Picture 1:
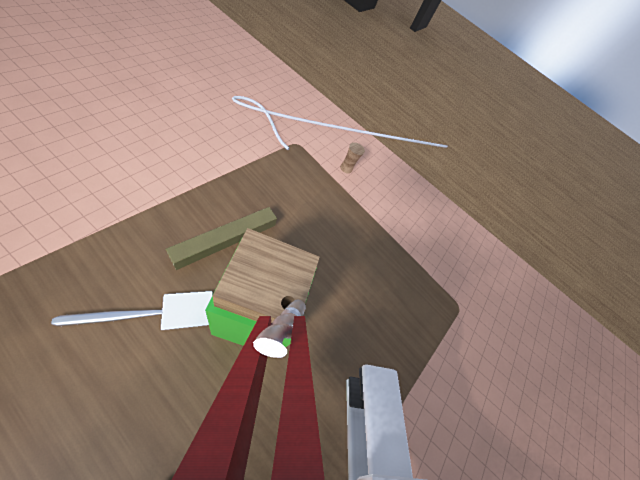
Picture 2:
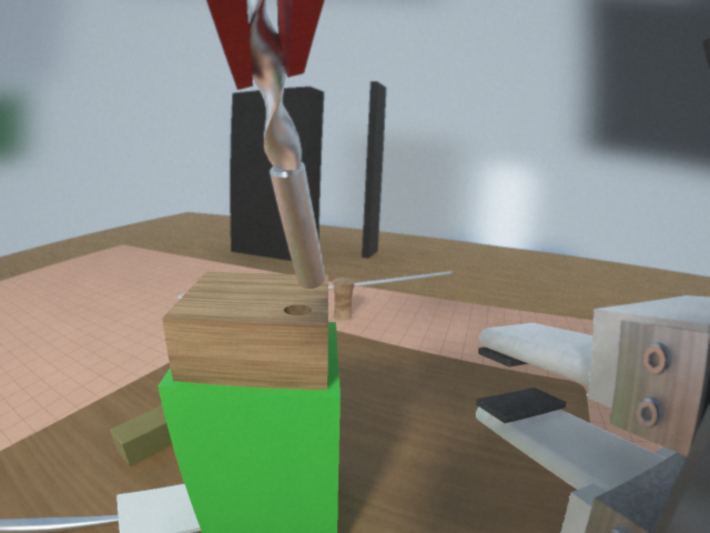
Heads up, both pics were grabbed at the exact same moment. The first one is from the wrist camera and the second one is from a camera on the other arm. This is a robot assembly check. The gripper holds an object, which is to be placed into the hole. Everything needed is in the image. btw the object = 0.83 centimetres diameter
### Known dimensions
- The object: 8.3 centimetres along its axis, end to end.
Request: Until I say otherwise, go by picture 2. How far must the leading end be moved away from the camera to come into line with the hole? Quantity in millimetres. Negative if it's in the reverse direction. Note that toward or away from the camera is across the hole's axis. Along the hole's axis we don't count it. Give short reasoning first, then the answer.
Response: Picture 2: leading end at (312, 280), hole at (297, 309)
Picture 1: leading end at (298, 307), hole at (288, 303)
Let g be the gap along the axis, d the offset away from picture 2's camera, and s the offset to the right in picture 2
s ≈ 4.4 mm
In picture 2 it looks 8.5 mm out along the axis: 0.92 g + 0.39 d - 0.01 s = 8.5
In picture 1 it looks 1.3 mm out along the axis: 0.32 g + 0.89 d + 0.33 s = 1.3
Solving: g = 11.0 mm, d = -4.1 mm
Answer: 4.1
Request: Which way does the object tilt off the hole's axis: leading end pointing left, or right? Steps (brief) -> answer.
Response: Leading end at (312, 280)
50 mm back along its center line: (276, 115)
If it were straight, that would be at (317, 104)
The difference has a component of 38.0 px left
At about 4.06 px/mm, that's 38.0 / 4.06 = 9.4 mm
Its upper end leans asin(9.4 / 50) = 11° that way, so its leading end points right
Answer: right
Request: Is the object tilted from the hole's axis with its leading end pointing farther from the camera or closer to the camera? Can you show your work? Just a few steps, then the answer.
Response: If it were straight, the object would be seen about 72° from end-on
It's seen about 47° from end-on
Its upper end leans 72 - 47 = 25° closer to the camera, so its leading end points farther from the camera
Answer: farther
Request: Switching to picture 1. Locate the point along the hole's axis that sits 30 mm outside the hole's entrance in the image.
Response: (300, 286)
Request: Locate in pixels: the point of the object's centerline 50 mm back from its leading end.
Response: (286, 323)
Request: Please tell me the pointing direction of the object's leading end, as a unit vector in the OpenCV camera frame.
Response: [0.00, 0.13, 0.99]
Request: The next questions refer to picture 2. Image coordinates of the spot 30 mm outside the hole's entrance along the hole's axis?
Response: (298, 213)
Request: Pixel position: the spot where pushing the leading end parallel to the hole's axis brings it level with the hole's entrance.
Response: (312, 315)
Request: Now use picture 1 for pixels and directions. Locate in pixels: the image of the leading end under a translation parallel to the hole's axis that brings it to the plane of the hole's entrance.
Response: (293, 312)
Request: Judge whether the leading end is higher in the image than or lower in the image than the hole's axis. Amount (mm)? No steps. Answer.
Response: lower, 4.9 mm
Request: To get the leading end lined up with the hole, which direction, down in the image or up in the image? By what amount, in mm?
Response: up, 4.9 mm
